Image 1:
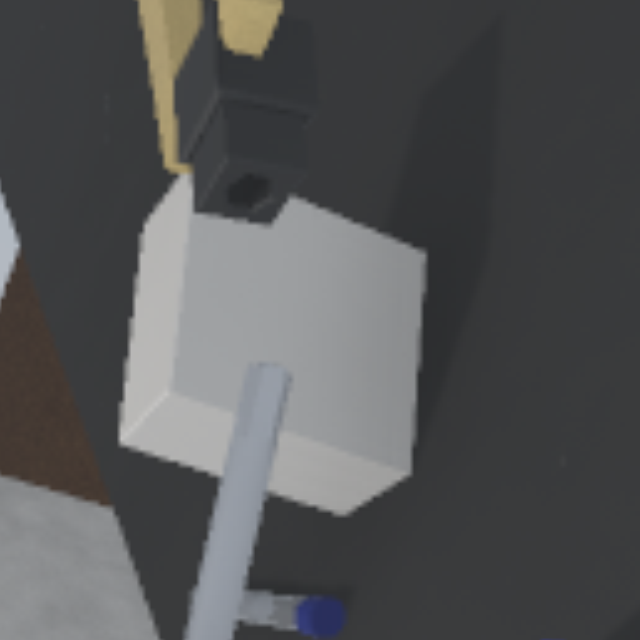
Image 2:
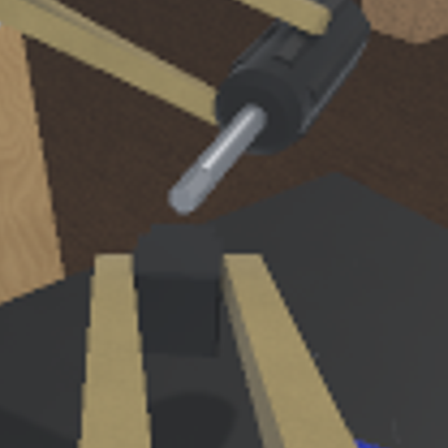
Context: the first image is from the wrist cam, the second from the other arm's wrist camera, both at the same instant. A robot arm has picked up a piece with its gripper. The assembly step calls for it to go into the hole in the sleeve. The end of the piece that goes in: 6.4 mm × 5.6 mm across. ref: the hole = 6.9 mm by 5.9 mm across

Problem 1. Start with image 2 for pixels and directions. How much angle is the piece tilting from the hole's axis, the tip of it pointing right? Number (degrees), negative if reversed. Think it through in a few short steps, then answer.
Tip at (181, 201)
50 mm back along its center line: (263, 106)
If it were straight, that would be at (190, 127)
The difference has a component of 68.3 px right
At about 4.1 px/mm, that's 68.3 / 4.1 = 16.7 mm
Its rear end leans asin(16.7 / 50) = 20° that way, so its tip points left
Final answer: -20
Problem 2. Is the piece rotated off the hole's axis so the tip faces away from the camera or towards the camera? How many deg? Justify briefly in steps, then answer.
Tip at (181, 201)
50 mm back along its center line: (263, 106)
If it were straight, that would be at (190, 127)
The difference has a component of 33.1 px towards the camera
At about 3.93 px/mm, that's 33.1 / 3.93 = 8.4 mm
Its rear end leans asin(8.4 / 50) = 10° that way, so its tip points away from the camera
Final answer: away, 10 deg
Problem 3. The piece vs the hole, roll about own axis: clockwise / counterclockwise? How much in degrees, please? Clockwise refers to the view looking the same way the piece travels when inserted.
Hard to tell from this view: somewhere between 16 deg clockwise and 13 deg counterclockwise. I'd look again from closer, or from another side.
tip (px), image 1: (270, 369)
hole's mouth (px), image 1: (249, 194)
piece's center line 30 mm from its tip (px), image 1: (219, 589)
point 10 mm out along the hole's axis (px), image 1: (253, 257)
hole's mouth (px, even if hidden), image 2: (181, 254)
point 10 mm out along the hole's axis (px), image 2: (184, 232)
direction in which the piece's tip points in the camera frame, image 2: [-0.48, 0.49, -0.73]
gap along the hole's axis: 27.9 mm
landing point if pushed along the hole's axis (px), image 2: (174, 258)
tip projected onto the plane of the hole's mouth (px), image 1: (258, 188)
